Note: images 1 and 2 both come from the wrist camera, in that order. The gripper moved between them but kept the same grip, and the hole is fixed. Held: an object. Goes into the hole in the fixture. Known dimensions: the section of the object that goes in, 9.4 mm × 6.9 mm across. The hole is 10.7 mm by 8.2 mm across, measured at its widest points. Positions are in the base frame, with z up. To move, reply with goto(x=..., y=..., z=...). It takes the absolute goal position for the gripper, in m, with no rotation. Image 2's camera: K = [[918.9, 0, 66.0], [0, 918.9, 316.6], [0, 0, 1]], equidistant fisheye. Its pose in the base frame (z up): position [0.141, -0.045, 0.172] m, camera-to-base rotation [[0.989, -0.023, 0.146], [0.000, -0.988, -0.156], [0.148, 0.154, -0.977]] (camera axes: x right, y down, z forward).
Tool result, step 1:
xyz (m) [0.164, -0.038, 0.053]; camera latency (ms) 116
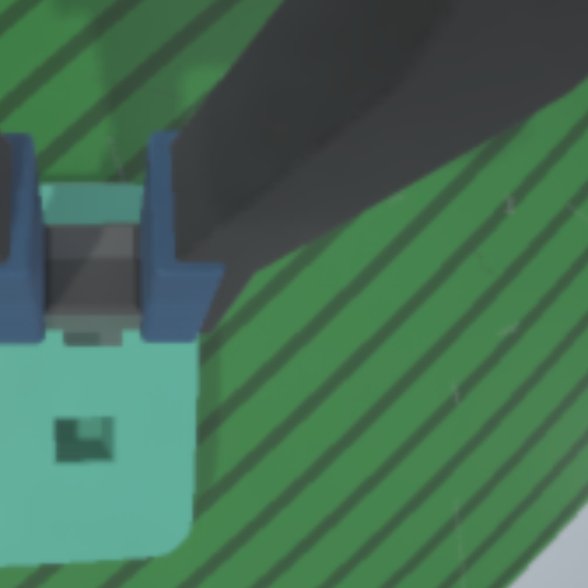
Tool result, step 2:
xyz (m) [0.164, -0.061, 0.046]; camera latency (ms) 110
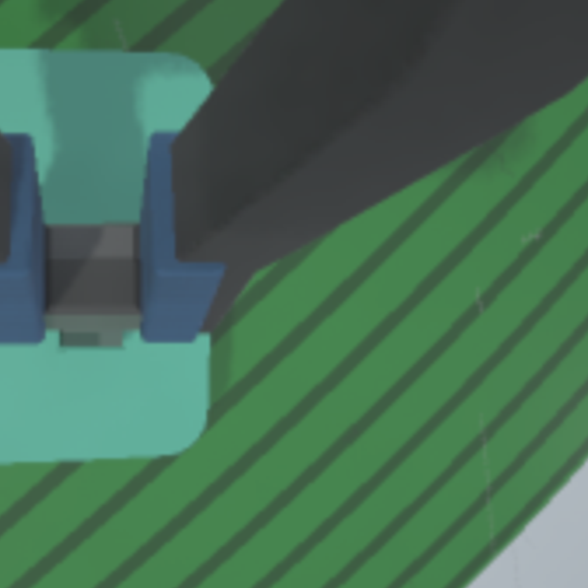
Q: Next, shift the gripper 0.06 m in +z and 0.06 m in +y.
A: goto(x=0.164, y=-0.001, z=0.106)
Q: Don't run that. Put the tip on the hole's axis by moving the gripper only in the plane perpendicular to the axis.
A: goto(x=0.164, y=-0.061, z=0.046)
